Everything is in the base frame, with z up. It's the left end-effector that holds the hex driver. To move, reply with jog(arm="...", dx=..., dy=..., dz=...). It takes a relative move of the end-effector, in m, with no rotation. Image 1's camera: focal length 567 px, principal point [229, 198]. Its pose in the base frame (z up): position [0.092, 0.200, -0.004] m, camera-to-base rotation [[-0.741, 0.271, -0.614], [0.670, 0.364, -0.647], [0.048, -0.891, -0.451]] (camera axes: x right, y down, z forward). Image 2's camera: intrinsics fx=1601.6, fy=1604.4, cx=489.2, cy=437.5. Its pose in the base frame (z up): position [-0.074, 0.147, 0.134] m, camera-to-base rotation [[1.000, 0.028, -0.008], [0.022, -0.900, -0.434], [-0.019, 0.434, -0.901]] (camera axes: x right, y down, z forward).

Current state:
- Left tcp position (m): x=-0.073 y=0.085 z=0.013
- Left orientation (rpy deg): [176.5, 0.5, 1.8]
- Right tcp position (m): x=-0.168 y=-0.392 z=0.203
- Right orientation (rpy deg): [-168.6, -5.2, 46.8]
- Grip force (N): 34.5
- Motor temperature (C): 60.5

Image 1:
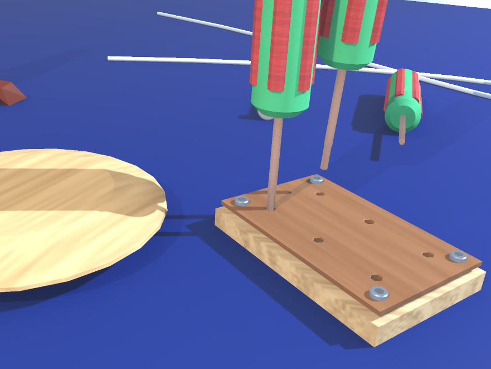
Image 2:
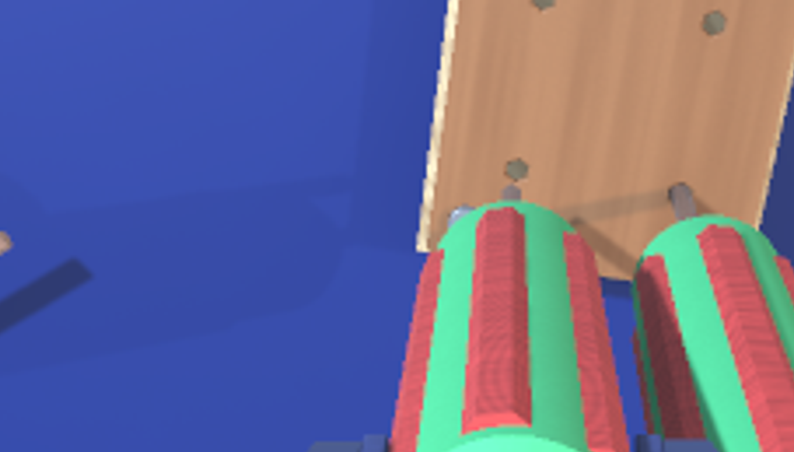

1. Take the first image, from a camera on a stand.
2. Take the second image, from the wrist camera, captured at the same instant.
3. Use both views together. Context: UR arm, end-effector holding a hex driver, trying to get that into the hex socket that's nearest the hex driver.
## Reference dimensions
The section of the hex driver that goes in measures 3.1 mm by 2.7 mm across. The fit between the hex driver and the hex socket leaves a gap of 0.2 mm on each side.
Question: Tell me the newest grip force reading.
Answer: 34.5 N
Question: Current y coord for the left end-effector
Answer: 0.085 m
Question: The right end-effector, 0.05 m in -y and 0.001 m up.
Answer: jog(arm="right", dx=0.000, dy=-0.050, dz=0.001)
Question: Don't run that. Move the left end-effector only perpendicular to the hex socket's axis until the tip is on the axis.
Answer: jog(arm="left", dx=0.001, dy=0.000, dz=0.000)
